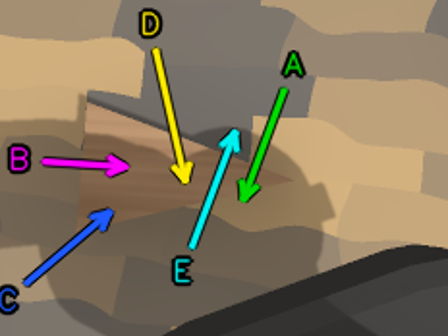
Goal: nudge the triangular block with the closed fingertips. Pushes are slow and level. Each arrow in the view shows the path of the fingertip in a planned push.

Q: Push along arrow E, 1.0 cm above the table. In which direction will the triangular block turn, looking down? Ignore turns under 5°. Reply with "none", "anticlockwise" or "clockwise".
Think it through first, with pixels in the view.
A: The push goes from (192, 246) to (234, 132).
In the view, it goes mostly up.
The center of mass is at (156, 170).
The push's line passes right of the center of mass.
Pushing up, right of the center of mass, turns it counterclockwise.
Answer: anticlockwise
